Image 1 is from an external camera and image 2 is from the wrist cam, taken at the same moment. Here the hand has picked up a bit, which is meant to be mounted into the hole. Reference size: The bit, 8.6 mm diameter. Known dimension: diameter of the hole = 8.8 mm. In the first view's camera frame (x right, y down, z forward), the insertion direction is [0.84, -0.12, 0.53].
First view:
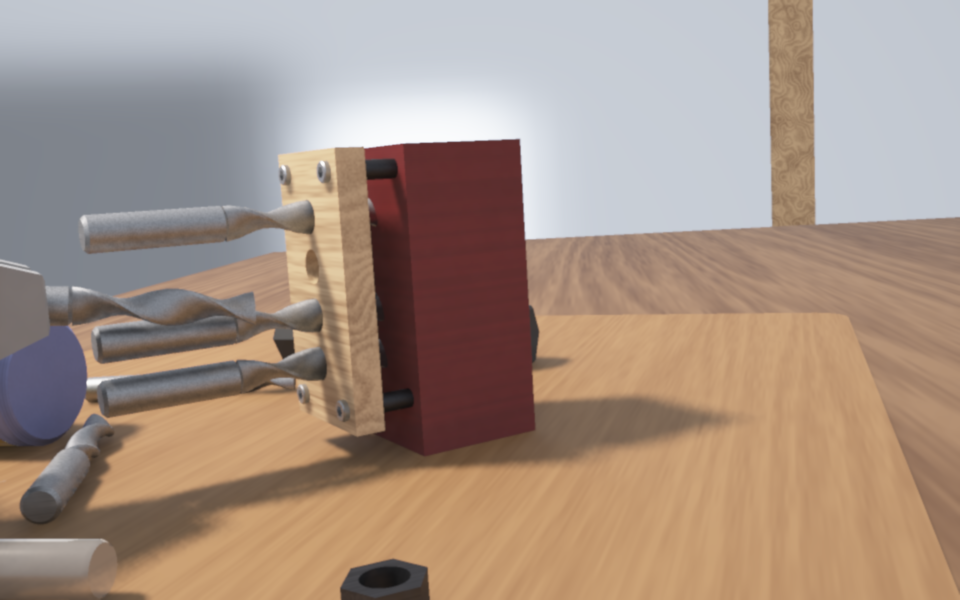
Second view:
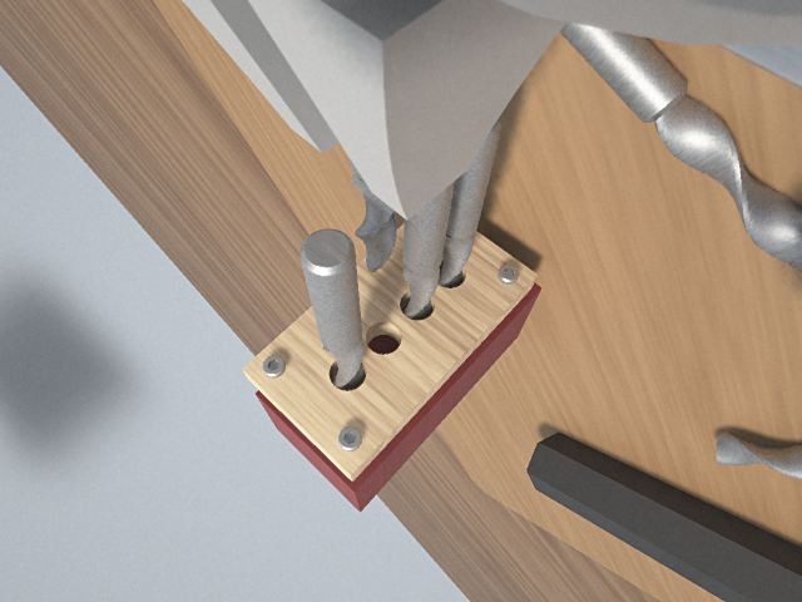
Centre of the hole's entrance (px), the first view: (312,266)
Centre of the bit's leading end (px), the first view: (253,307)
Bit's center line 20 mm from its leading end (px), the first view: (164,307)
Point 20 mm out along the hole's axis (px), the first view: (234,275)
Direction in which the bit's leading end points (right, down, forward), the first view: [0.91, 0.01, 0.41]
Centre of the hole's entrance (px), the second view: (383,337)
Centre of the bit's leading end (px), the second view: (375,254)
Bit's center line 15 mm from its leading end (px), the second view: (375,226)
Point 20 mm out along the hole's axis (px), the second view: (383,299)
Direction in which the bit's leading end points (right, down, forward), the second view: [-0.03, 0.29, 0.96]
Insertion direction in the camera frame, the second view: [0.00, 0.47, 0.88]
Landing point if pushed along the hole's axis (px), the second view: (376,295)
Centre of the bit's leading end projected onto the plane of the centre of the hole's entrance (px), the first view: (329,298)
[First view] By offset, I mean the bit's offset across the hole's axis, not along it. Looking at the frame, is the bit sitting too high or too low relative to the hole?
Too low
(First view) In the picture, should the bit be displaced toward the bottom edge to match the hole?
No
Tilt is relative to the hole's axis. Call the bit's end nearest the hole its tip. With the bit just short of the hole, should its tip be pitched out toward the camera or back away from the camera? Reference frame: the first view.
Back away from the camera
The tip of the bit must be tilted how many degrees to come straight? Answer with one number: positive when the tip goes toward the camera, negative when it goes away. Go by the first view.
-8°
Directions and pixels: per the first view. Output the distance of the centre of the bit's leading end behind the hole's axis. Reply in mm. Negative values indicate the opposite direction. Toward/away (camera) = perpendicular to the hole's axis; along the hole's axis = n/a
-8.4
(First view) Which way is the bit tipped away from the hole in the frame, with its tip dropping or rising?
dropping
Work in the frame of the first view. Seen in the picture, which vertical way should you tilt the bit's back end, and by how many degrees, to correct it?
Down, 8°
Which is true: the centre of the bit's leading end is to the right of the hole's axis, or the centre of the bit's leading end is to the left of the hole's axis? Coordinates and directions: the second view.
Left
